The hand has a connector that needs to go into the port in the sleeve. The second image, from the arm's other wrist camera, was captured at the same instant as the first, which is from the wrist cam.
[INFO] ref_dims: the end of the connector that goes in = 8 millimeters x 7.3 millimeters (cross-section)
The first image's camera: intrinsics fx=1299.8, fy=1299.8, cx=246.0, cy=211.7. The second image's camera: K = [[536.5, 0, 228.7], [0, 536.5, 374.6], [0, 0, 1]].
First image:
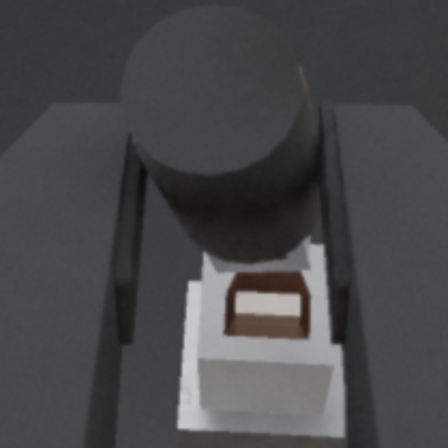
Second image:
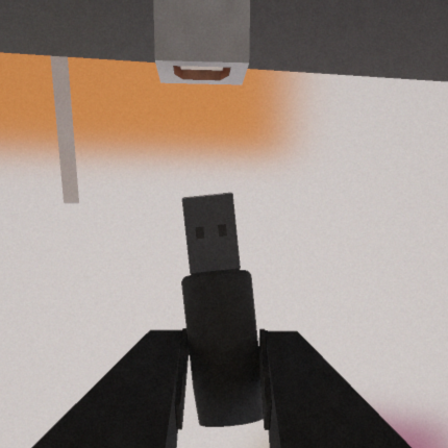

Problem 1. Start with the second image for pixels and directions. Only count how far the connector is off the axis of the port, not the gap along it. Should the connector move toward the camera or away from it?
away
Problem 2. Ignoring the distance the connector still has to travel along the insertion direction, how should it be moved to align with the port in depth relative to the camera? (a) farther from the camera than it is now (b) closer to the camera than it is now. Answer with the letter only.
a
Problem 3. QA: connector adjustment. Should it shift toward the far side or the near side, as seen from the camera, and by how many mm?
Far side, 0.9 mm
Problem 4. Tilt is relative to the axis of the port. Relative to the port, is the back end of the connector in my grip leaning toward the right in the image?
Yes
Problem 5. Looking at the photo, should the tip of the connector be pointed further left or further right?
It should be pointed further right.
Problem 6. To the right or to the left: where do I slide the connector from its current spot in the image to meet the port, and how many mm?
To the left, 0.9 mm
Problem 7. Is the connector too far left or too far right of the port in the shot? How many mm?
Right, 0.9 mm
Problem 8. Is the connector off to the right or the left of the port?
It's off to the right.
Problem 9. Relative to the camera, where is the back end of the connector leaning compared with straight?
Toward the camera
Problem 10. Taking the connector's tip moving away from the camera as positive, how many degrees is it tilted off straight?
11°
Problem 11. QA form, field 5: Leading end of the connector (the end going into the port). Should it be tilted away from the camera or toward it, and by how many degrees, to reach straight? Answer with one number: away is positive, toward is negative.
-11°
